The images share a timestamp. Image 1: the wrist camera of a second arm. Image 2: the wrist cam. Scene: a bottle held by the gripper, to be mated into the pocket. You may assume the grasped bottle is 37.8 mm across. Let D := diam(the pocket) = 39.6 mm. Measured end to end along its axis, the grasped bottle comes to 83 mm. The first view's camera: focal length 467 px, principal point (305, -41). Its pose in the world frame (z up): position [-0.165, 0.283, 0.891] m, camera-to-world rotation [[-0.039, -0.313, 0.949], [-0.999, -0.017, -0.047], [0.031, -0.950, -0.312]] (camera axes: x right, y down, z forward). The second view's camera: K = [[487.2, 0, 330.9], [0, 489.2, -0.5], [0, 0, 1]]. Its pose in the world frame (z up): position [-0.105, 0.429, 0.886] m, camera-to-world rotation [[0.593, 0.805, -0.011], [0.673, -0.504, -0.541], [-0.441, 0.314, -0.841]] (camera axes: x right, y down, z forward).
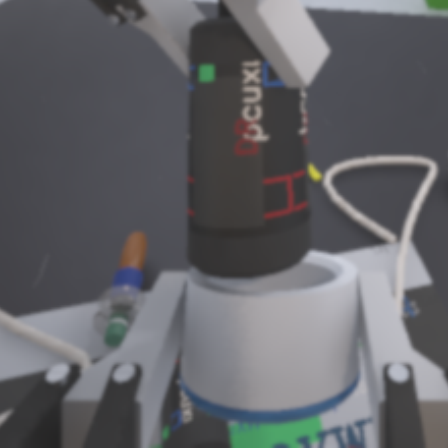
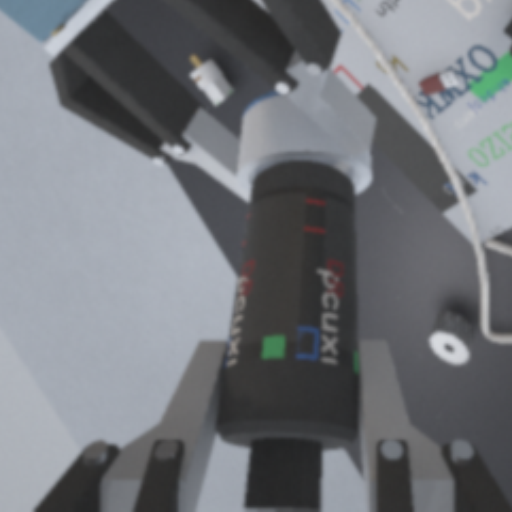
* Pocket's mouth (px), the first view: (273, 269)
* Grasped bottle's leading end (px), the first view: (250, 255)
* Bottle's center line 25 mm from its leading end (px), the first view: (249, 166)
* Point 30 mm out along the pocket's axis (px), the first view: (275, 164)
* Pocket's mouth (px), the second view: (304, 180)
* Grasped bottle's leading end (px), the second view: (303, 184)
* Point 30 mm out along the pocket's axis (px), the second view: (303, 266)
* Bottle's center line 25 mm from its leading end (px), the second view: (299, 256)
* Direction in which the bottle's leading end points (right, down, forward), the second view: [0.02, -0.67, 0.75]
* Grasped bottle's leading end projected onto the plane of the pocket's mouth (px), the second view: (304, 170)
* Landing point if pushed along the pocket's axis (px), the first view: (250, 275)
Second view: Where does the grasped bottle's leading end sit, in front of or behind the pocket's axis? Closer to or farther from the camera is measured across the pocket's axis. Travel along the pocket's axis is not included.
In front
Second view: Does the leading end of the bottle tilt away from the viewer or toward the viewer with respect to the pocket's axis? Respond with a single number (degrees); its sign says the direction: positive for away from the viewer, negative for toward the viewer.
6
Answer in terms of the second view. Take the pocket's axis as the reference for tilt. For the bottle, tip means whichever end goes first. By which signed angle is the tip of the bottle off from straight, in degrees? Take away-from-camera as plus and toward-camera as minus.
+6°
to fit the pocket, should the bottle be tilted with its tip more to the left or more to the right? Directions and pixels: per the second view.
left
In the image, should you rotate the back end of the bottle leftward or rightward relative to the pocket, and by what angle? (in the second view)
Rightward, 3°
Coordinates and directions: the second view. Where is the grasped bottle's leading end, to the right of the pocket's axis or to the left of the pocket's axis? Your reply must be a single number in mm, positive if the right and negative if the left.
-0.3
